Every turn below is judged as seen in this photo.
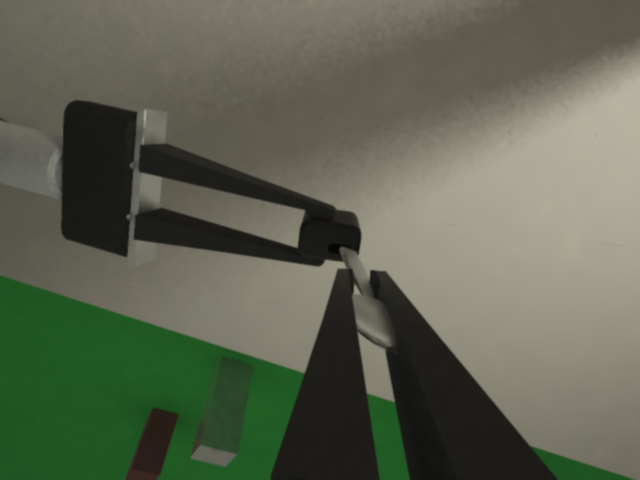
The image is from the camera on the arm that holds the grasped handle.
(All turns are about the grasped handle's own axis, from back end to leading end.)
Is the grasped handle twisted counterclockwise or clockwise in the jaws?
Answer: Clockwise
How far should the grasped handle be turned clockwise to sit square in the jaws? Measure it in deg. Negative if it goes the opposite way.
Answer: -19
